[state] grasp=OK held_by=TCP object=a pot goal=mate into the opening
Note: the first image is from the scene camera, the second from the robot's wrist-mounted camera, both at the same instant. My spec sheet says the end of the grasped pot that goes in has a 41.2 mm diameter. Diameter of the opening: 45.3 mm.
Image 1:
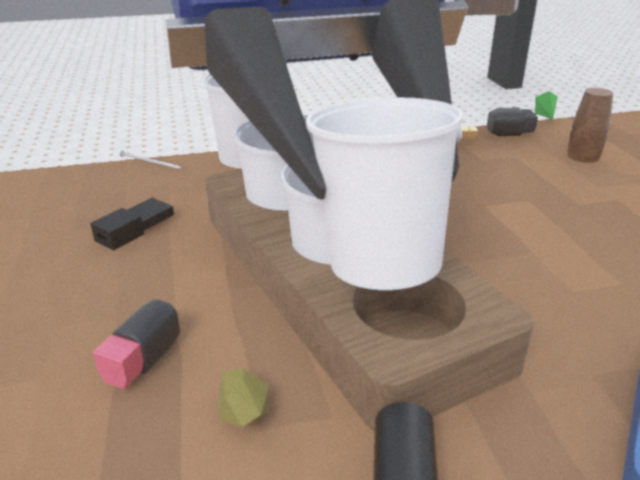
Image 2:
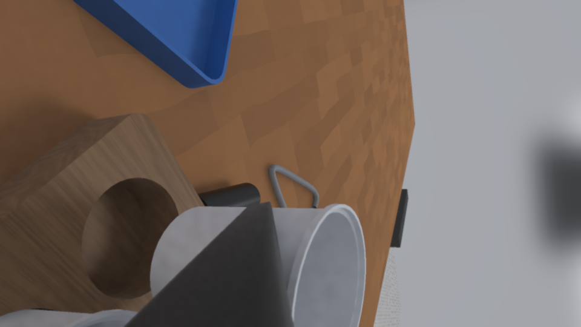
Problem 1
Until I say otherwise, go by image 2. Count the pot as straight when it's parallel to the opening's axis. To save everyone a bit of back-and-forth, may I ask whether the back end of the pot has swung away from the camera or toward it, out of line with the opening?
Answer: Toward

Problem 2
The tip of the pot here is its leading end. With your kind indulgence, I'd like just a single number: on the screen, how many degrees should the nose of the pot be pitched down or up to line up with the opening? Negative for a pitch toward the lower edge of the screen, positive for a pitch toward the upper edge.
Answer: -6°

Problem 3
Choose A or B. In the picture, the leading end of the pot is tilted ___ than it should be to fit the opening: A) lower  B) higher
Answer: B

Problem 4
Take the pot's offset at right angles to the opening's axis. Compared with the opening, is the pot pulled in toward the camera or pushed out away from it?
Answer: Pushed out

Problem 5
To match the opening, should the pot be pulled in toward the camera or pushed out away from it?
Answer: Pulled in
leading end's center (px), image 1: (386, 261)
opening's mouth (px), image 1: (408, 302)
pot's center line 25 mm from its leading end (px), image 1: (385, 200)
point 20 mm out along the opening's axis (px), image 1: (412, 260)
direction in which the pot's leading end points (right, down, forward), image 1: [0.06, 0.90, 0.43]
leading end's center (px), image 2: (197, 261)
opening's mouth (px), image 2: (138, 236)
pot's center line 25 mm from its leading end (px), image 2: (251, 274)
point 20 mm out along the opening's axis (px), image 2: (178, 238)
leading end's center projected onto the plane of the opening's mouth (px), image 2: (152, 258)
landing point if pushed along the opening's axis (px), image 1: (382, 309)
